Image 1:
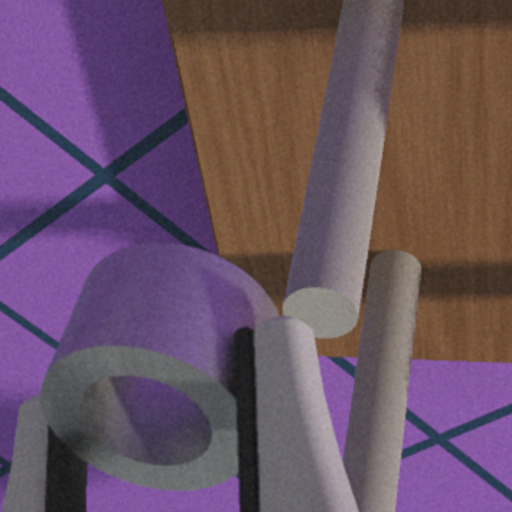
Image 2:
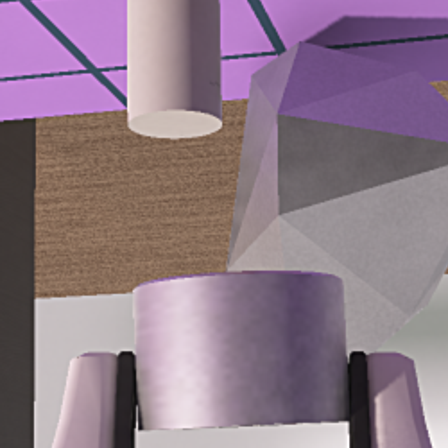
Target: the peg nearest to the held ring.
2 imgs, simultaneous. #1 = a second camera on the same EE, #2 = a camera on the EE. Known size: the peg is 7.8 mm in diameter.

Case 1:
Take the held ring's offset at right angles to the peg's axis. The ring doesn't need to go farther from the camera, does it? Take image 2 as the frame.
No, it doesn't.
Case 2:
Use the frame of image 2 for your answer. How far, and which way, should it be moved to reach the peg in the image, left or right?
5.2 mm left
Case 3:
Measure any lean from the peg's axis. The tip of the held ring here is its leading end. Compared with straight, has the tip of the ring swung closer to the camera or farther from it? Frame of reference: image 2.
closer
